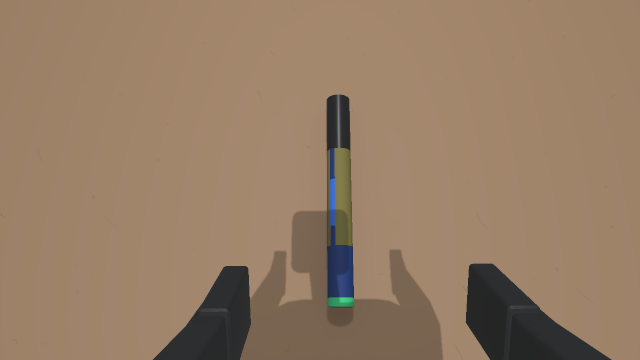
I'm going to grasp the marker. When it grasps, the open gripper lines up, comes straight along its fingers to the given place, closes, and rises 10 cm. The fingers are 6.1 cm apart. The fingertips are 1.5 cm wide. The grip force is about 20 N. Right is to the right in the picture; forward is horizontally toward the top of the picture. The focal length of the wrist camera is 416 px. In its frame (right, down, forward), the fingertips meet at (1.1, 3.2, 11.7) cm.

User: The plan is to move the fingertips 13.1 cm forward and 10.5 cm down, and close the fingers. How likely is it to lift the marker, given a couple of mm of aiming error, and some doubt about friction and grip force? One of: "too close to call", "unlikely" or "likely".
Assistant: unlikely
